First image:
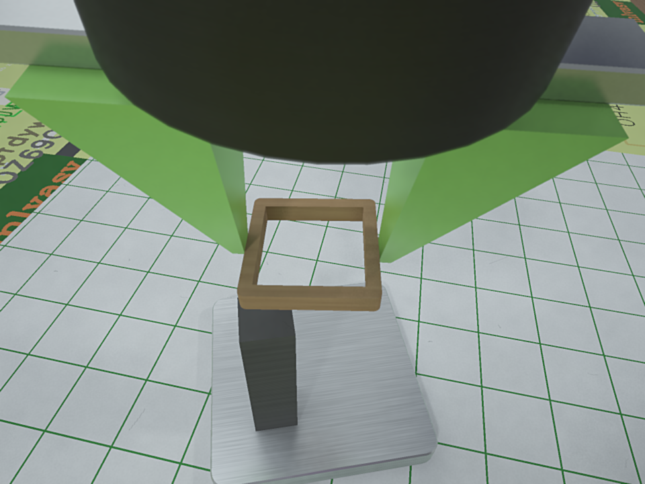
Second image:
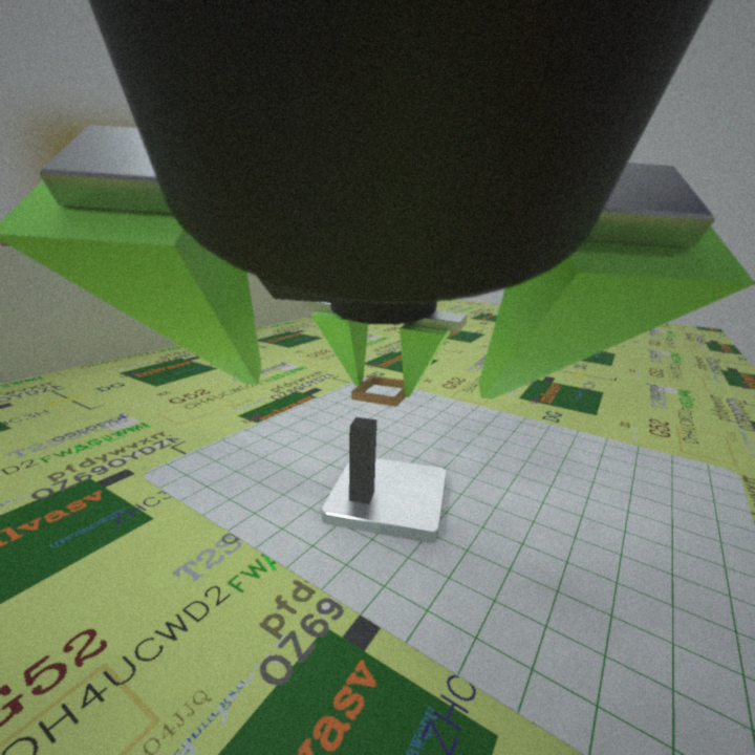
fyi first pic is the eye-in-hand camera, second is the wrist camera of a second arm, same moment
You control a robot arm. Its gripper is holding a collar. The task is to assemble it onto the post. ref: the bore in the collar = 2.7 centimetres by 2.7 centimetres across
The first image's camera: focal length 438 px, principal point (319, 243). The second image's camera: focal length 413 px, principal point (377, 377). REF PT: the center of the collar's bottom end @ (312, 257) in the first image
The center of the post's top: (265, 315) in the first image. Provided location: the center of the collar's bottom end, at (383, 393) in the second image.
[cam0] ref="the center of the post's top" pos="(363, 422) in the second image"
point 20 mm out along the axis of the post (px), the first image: (260, 271)
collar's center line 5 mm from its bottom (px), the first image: (312, 244)
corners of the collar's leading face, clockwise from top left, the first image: (257, 212), (373, 213), (380, 312), (239, 309)
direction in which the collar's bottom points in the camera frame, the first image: [0.02, 0.67, 0.74]
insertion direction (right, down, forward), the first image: [-0.03, 0.71, 0.71]
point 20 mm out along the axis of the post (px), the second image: (364, 396)
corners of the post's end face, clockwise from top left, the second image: (355, 416), (377, 419), (371, 429), (349, 426)
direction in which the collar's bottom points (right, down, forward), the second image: [0.03, 0.93, 0.36]
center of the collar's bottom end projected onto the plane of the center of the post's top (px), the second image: (382, 425)
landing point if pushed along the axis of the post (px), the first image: (311, 311)

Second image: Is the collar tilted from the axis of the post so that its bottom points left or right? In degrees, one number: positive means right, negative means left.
3

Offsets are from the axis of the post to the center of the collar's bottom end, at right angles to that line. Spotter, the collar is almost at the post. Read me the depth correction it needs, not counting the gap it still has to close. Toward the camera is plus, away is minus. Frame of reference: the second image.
-4 mm

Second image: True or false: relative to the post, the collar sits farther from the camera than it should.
False

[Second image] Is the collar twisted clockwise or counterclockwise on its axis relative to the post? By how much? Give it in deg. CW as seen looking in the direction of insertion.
clockwise, 11°
